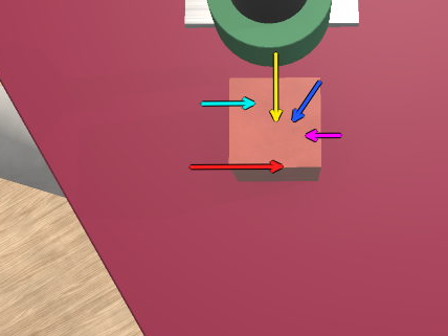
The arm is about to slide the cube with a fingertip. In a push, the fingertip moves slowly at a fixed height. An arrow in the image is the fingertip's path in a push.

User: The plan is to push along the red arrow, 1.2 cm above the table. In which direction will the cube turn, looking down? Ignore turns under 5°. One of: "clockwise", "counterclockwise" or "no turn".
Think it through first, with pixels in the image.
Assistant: The push goes from [191, 167] to [280, 166].
In the image, it goes mostly right.
The center of mass is at [276, 132]. Projected to the push's height, it's at [277, 138].
The push's line passes below the center of mass.
Pushing right, below the center of mass, turns it counterclockwise.
Answer: counterclockwise
